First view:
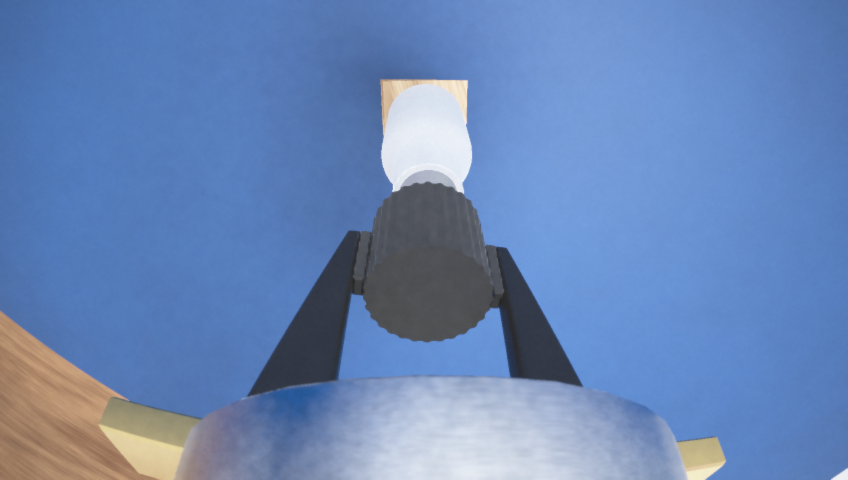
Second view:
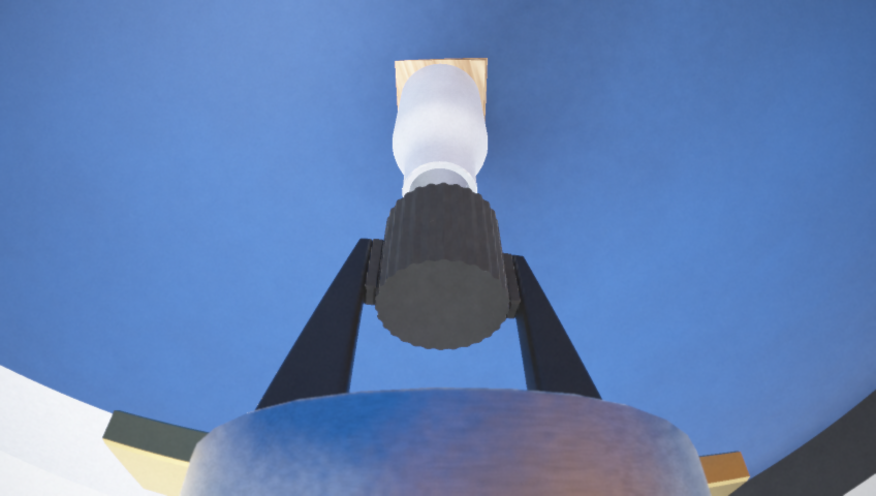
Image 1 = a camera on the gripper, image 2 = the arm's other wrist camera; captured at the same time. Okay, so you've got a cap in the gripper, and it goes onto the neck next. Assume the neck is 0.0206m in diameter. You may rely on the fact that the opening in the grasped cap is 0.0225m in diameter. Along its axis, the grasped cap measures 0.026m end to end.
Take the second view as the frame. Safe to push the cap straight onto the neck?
Yes. It's lined up and straight, so guide it straight on.

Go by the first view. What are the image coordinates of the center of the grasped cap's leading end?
[426, 229]

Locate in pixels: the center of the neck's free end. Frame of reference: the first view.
[428, 196]

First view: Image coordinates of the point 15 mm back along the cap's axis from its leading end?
[427, 265]

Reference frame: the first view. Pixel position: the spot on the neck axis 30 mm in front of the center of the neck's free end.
[430, 260]

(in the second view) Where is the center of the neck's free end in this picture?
[439, 194]

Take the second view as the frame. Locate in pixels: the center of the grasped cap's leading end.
[442, 230]

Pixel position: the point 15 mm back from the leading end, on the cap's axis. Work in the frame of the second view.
[442, 272]

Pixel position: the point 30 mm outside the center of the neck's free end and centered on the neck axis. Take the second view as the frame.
[439, 270]

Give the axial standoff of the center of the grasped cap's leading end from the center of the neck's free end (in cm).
1.62

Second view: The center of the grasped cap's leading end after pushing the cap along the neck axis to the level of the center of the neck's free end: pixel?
[442, 192]

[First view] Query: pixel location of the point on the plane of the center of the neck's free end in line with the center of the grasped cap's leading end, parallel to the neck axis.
[426, 198]

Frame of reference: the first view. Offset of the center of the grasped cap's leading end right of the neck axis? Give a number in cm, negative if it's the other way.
-0.07

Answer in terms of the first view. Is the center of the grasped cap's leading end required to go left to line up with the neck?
No
